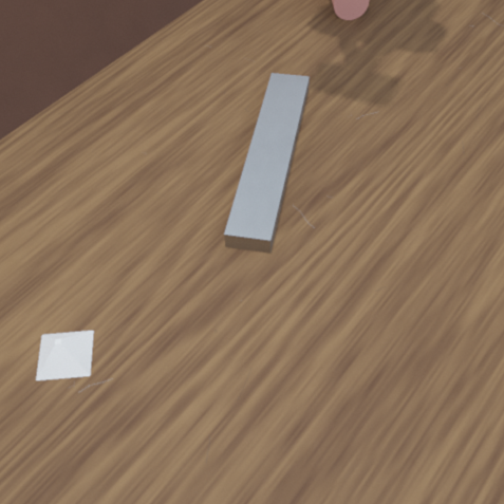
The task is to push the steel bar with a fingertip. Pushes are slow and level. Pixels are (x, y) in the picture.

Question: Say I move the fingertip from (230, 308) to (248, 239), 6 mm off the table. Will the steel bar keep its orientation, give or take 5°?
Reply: Yes.
